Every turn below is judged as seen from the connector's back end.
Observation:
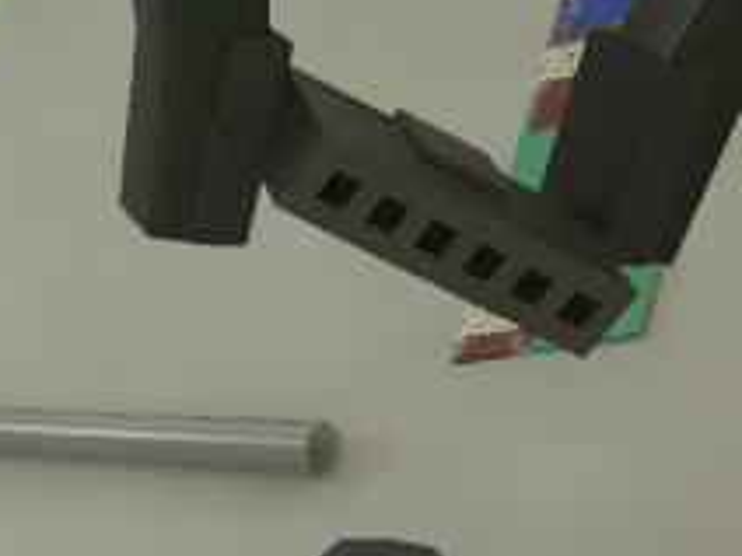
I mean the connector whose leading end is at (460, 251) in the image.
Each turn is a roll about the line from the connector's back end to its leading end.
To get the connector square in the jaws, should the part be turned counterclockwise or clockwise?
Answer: Clockwise
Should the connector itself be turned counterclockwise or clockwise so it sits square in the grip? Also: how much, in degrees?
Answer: Clockwise, 20°
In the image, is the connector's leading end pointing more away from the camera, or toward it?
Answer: Toward
